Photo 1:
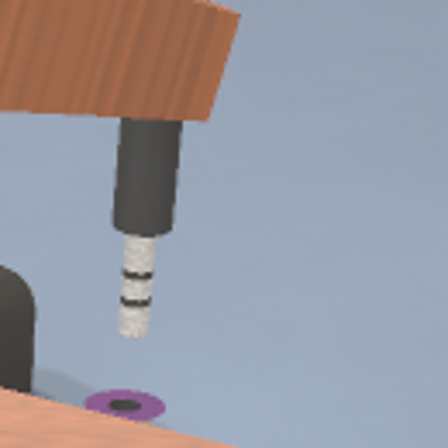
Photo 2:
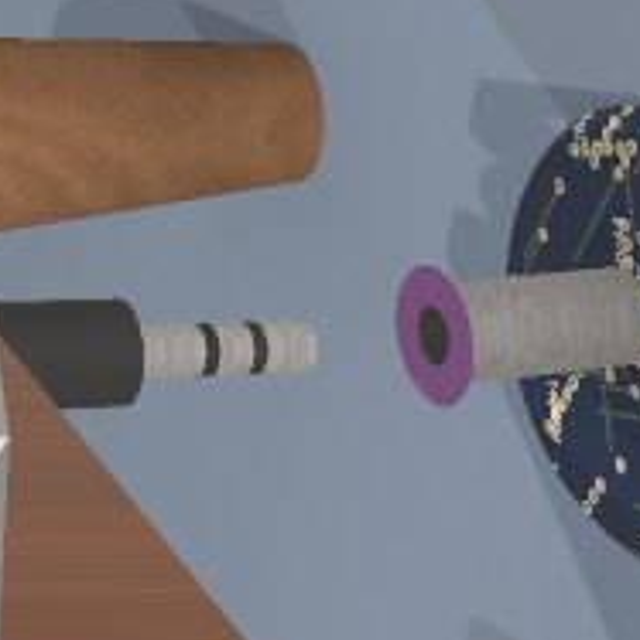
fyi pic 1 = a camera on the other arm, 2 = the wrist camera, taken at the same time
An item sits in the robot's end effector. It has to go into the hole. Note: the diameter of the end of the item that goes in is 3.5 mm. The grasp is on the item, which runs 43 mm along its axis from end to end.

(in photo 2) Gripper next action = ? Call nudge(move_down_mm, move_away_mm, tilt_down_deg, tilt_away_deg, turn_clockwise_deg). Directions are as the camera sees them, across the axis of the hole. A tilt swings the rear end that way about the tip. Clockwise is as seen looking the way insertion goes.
nudge(0.2, -0.6, 4, 2, 0)
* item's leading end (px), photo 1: (132, 334)
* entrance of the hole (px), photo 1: (124, 405)
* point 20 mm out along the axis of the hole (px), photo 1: (133, 247)
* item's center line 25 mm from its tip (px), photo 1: (150, 135)
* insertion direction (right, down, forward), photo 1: [-0.01, 0.93, 0.37]
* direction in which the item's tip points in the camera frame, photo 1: [-0.03, 0.90, 0.44]
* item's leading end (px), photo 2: (310, 346)
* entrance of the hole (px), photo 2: (433, 335)
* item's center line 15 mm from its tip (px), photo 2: (107, 352)
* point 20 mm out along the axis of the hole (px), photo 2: (165, 364)
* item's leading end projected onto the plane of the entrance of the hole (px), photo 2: (429, 333)
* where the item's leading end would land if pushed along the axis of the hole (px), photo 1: (128, 404)
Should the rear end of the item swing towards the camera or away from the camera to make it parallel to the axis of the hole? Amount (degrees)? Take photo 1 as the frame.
away, 3.9°
